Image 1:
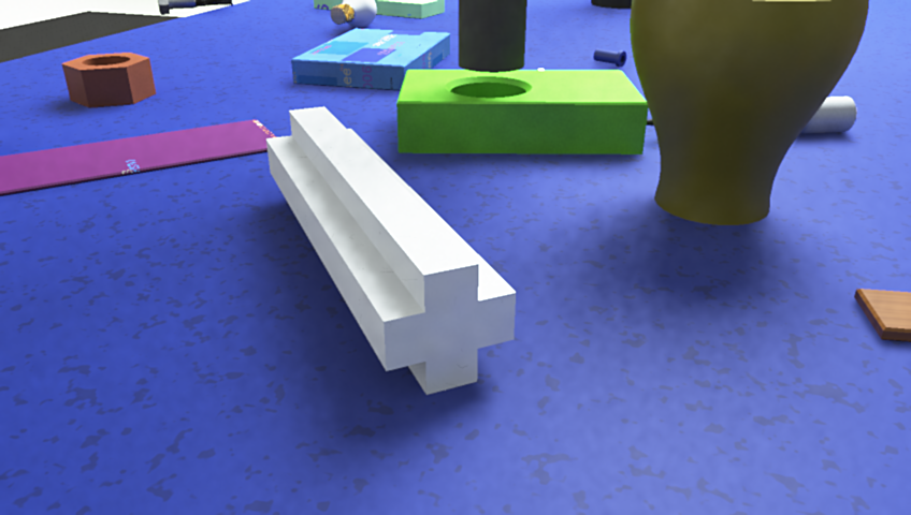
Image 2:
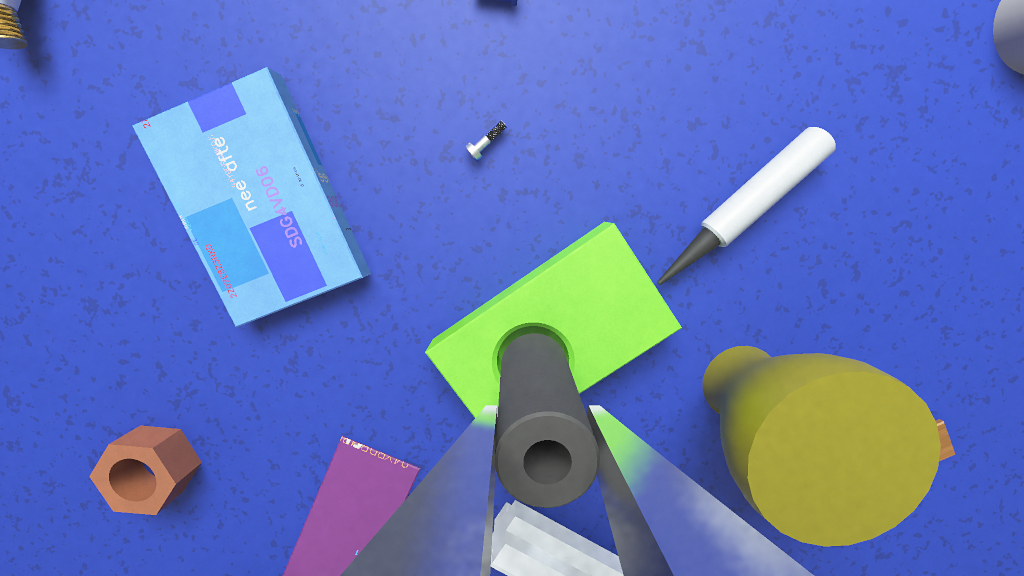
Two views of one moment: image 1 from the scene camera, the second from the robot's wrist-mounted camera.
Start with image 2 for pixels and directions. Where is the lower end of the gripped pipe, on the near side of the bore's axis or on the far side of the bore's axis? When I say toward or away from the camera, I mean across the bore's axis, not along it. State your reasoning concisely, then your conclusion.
Image 2: tip at (534, 365), bore at (533, 362)
Image 1: tip at (491, 65), bore at (488, 86)
Let g be the gap along the axis, d the offset away from image 2's camera, and s the offset to the right in image 2
s ≈ 0.2 mm
In image 2 it looks 1.0 mm out along the axis: 0.34 g + 0.94 d = 1.0
In image 1 it looks 8.0 mm out along the axis: 0.97 g - 0.22 d - 0.1 s = 8.0
Solving: g = 7.9 mm, d = -1.8 mm
=> Near side
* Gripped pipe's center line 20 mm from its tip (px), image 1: (492, 10)
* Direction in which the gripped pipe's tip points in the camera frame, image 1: [0.00, 0.89, 0.46]
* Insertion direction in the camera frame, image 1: [0.00, 0.89, 0.46]
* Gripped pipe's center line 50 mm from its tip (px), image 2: (542, 427)
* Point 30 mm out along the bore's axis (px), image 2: (537, 392)
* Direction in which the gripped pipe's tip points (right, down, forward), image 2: [0.00, -0.18, 0.98]
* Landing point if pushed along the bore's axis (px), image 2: (533, 358)
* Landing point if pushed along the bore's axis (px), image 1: (490, 85)
